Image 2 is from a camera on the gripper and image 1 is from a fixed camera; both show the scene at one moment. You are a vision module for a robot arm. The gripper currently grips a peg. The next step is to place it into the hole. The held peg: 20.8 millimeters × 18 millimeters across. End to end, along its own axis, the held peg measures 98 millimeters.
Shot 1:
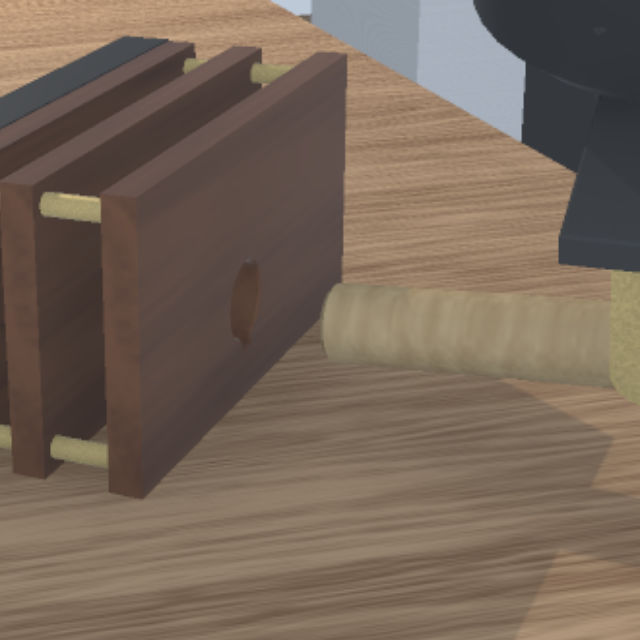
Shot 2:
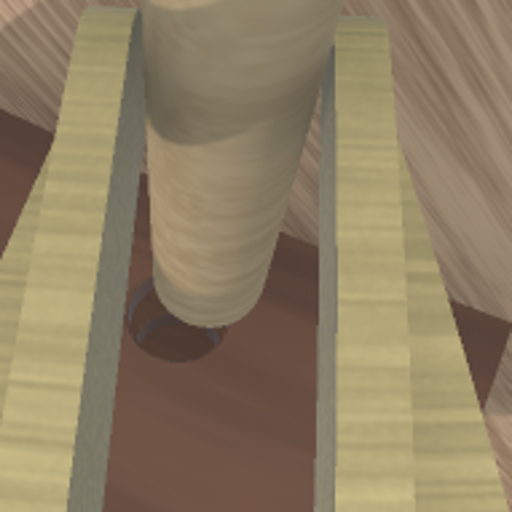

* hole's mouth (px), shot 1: x=246, y=300
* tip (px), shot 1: x=332, y=322
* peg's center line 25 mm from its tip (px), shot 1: x=442, y=331
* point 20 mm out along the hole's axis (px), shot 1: x=328, y=311
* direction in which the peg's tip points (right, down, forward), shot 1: [-0.85, -0.07, 0.52]
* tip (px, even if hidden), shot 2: x=208, y=276
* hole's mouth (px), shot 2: x=178, y=313
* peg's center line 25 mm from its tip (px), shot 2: x=215, y=224
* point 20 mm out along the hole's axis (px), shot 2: x=178, y=271
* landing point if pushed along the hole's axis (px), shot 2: x=204, y=324
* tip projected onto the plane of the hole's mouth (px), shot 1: x=237, y=308

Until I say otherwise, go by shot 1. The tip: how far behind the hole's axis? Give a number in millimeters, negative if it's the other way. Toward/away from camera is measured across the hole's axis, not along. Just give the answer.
-4.8

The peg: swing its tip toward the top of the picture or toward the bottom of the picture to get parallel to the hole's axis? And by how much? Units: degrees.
3 degrees up

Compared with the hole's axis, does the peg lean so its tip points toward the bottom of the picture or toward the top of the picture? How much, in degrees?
3 degrees down

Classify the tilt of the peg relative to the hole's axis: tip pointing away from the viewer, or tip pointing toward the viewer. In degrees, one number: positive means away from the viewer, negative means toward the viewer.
4

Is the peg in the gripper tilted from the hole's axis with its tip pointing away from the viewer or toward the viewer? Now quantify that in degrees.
4 degrees away

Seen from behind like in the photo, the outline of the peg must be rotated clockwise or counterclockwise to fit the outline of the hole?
clockwise
